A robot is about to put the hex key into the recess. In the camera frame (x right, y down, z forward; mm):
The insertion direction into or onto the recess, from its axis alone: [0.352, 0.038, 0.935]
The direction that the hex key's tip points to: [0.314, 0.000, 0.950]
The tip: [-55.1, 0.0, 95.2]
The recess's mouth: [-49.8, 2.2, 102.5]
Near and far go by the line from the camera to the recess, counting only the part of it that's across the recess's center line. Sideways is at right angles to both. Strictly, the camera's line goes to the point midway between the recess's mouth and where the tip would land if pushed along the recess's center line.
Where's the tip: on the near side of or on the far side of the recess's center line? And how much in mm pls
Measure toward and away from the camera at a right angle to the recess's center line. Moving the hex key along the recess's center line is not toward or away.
Far side, 2 mm
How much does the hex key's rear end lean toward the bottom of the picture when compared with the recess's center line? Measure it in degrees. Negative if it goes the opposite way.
+2
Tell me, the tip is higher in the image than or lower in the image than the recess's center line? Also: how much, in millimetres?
Higher, 2 mm
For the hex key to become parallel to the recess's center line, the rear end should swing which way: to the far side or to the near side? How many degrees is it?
Far side, 2 degrees
